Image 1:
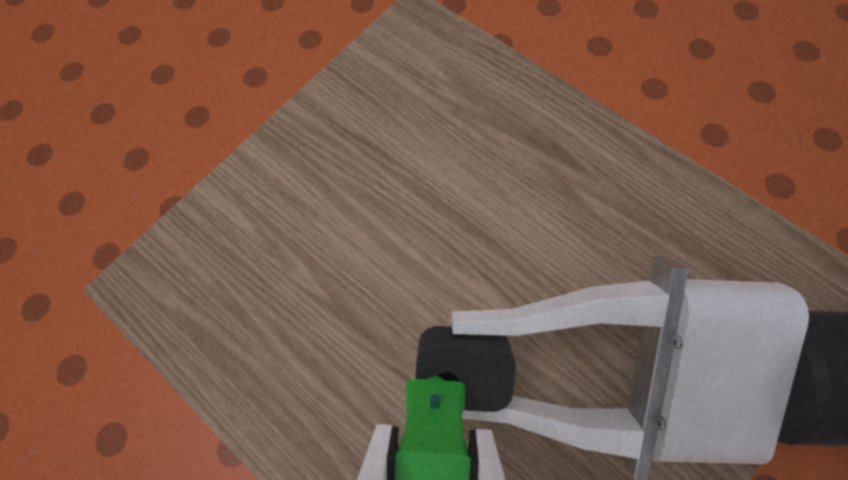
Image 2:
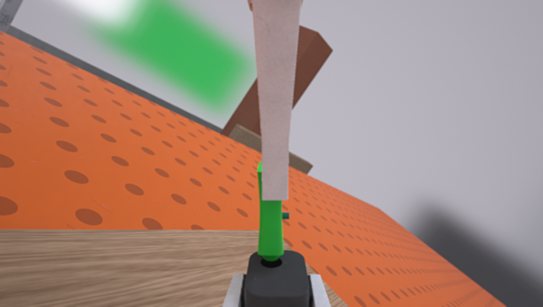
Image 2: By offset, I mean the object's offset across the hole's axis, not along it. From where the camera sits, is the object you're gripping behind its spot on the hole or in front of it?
Behind
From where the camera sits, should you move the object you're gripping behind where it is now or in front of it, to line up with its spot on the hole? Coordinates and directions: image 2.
In front
